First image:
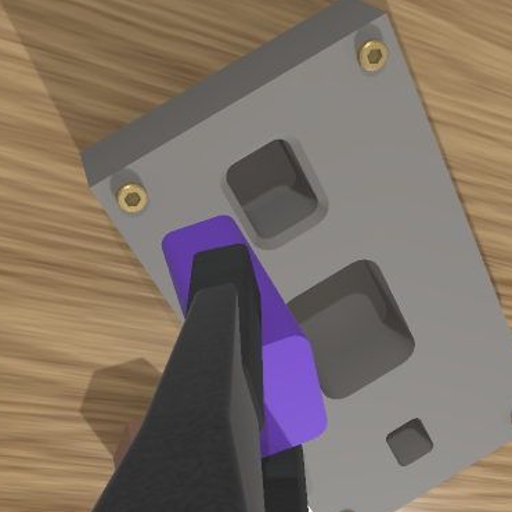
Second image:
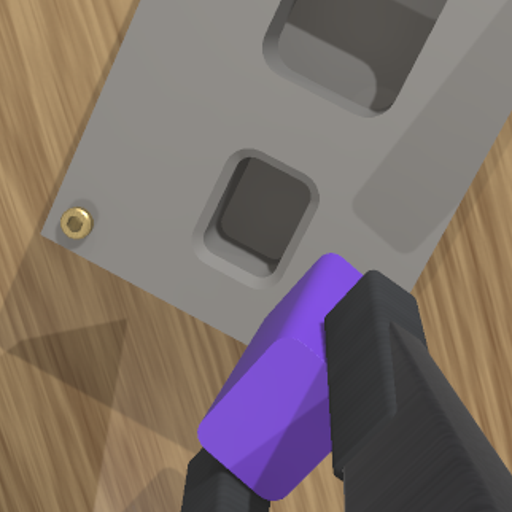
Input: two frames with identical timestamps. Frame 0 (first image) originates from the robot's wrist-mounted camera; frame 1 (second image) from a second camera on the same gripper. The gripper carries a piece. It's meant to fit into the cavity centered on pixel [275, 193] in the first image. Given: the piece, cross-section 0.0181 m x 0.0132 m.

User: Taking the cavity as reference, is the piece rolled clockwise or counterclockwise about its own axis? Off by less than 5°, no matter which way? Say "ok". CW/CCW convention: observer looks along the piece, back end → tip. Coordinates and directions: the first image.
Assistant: clockwise

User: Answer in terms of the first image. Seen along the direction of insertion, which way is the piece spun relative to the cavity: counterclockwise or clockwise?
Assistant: It's spun clockwise.

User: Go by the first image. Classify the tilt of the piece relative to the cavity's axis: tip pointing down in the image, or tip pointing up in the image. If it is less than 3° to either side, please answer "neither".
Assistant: neither

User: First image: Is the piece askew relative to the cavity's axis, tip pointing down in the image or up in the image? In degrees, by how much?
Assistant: down, 1°

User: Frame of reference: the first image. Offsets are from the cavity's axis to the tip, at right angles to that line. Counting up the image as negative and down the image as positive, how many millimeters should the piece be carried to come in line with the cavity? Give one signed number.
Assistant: -4.6 mm

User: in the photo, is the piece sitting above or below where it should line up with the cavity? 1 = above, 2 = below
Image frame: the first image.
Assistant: 2
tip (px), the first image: (208, 267)
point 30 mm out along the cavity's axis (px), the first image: (334, 269)
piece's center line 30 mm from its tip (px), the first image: (257, 368)
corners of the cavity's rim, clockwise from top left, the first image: (223, 174), (287, 136), (325, 211), (265, 247)
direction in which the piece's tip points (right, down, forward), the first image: [-0.27, -0.41, 0.87]
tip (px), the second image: (324, 316)
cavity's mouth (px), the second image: (254, 219)
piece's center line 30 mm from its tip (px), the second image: (290, 395)
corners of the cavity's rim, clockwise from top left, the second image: (241, 152), (315, 190), (266, 285), (195, 248)
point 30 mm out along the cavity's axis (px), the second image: (210, 263)
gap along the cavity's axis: 16.3 mm
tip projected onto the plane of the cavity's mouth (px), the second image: (336, 287)
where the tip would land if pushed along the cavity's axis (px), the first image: (187, 226)

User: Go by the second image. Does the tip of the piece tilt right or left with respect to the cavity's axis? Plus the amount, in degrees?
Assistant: 0°

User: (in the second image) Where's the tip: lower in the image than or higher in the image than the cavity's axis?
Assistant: lower

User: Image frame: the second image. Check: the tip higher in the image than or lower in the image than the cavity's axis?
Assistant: lower

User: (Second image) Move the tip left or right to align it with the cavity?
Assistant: left

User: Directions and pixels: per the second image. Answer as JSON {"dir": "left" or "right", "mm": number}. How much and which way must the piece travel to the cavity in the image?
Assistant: {"dir": "left", "mm": 14.2}
